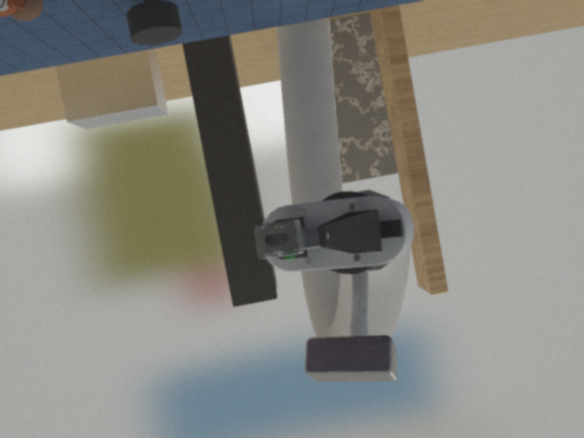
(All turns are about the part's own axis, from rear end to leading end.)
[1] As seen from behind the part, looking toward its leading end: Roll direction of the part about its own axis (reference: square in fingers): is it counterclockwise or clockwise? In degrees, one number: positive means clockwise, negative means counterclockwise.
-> 4
